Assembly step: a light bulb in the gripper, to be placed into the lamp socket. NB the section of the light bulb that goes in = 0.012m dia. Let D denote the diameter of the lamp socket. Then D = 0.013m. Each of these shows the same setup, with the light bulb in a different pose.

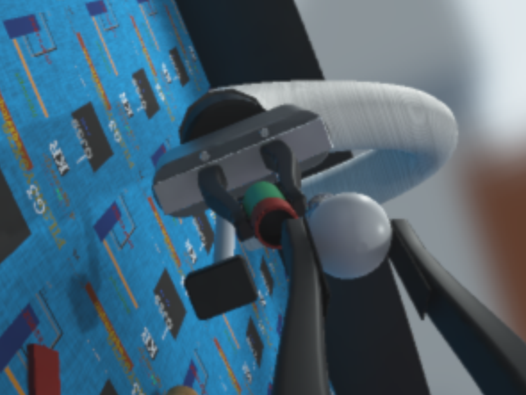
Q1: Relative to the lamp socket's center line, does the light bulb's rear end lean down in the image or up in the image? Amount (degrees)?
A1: 0.3° down
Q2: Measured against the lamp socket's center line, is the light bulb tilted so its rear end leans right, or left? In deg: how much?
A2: 2.2° right
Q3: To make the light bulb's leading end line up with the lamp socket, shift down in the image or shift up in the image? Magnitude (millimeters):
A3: 11 mm down
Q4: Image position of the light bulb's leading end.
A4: (322,211)
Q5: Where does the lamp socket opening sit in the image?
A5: (277,227)
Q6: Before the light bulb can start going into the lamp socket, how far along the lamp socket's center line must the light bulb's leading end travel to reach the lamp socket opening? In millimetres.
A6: 23 mm

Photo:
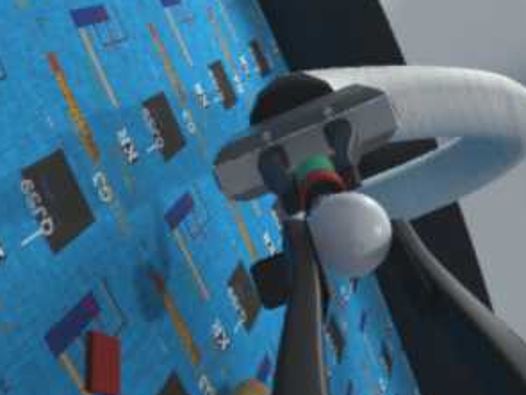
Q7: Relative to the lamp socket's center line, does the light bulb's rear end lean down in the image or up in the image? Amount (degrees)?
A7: 0.2° up
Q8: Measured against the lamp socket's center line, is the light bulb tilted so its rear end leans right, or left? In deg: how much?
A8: 7.0° right
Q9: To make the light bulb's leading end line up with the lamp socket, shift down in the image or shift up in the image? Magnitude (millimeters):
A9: 1 mm up
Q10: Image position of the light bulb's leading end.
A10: (328,211)
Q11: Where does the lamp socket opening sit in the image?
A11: (324,199)
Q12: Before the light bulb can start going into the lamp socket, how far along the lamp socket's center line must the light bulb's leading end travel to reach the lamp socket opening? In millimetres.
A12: Can't tell exactly when looking along the axis: probably 0 to 17 mm. A side view would settle it.

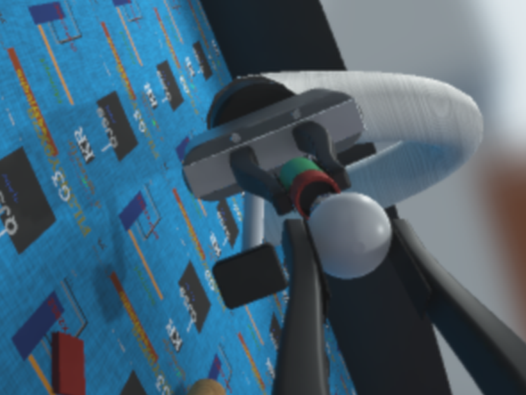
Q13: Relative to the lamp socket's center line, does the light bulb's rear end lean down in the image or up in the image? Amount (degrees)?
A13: 0.0°
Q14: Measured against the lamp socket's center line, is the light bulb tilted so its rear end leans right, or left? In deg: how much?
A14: 0.0°
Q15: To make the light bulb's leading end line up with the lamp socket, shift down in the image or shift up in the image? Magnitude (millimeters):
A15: 0 mm
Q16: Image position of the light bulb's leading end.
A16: (328,211)
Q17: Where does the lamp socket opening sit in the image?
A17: (318,199)
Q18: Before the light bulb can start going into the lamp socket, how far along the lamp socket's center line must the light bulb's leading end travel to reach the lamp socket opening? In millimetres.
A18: 16 mm

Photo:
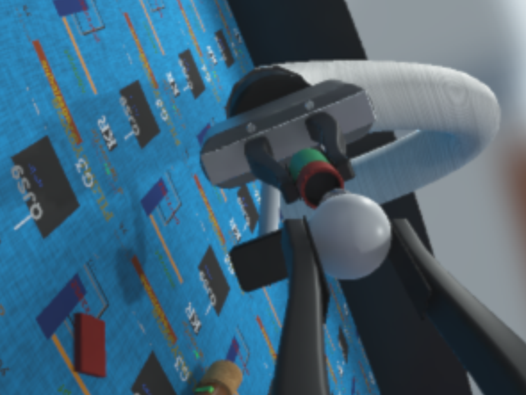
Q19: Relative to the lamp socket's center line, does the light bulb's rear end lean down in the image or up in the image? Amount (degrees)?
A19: 2.4° down
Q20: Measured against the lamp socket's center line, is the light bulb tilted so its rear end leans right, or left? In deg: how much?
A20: 4.0° left
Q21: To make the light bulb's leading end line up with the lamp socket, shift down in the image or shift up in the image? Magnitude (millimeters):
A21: 1 mm down
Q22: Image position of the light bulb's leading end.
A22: (338,207)
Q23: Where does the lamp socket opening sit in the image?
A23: (322,189)
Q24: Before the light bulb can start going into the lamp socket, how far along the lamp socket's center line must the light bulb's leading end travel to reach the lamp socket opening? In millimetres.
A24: 30 mm
